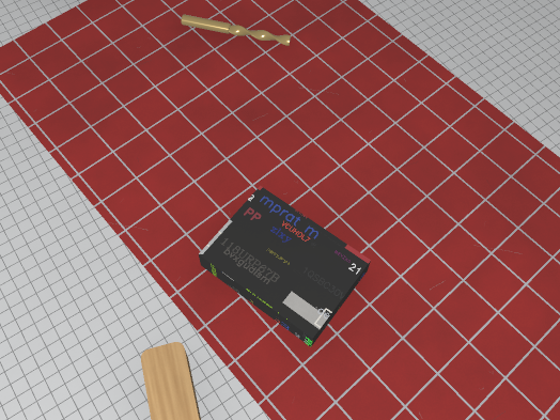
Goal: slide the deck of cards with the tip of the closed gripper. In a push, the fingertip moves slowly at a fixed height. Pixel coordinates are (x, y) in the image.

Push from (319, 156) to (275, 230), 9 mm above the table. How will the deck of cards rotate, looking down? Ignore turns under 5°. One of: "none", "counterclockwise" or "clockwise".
counterclockwise
